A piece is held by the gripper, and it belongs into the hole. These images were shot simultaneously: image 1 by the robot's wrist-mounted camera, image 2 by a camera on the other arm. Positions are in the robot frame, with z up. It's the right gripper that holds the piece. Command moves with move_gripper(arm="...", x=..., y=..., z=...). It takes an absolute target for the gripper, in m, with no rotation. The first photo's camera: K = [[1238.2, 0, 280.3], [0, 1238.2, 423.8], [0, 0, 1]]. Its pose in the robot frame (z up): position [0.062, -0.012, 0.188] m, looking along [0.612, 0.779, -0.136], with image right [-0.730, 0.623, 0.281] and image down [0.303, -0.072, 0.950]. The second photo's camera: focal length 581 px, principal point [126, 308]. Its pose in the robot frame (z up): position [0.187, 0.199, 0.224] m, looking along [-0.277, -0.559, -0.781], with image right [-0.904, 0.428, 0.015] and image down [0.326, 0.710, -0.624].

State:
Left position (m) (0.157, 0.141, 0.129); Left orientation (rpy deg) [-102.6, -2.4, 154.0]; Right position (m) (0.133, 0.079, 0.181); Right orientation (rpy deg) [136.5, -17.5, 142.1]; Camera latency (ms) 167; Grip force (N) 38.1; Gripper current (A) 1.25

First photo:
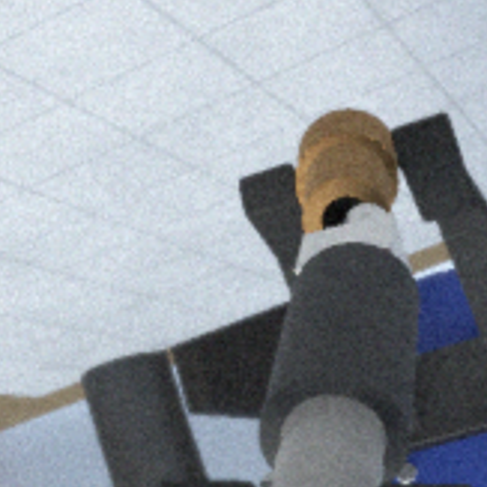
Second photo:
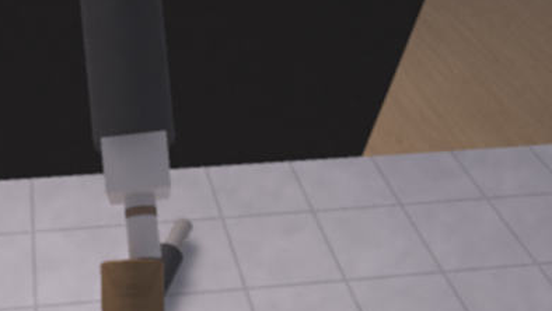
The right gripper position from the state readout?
(0.133, 0.079, 0.181)
